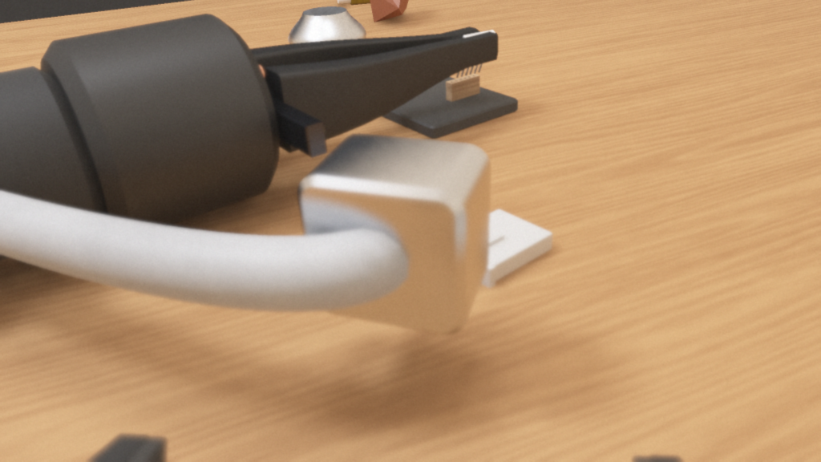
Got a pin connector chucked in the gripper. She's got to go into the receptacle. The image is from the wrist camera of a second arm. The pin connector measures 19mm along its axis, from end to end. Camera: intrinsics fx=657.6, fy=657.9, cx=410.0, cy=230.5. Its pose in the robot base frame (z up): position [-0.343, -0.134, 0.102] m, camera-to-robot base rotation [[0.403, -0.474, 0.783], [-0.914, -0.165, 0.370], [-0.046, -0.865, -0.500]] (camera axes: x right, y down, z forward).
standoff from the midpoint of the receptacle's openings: 3.3 mm
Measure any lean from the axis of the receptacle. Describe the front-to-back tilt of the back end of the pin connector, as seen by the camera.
Leaning toward the camera
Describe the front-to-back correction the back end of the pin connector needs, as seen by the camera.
Leaning away from the camera
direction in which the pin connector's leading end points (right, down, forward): [-0.21, 0.68, 0.71]
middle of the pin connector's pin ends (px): [468, 74]
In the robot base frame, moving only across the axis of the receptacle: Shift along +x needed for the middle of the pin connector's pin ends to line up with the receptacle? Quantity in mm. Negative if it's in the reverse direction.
4.1
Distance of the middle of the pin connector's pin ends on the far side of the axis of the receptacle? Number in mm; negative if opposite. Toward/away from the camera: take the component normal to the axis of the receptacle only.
-5.1
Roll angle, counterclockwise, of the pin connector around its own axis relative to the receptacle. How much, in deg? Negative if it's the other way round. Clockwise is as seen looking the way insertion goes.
0
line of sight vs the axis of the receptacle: 73°
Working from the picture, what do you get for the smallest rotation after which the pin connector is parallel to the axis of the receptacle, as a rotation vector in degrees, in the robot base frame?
[-20, 9, 0]
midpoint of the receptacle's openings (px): [463, 78]
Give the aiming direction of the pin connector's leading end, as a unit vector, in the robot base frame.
[0.15, 0.34, -0.93]
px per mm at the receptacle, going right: 2.3
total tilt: 22°
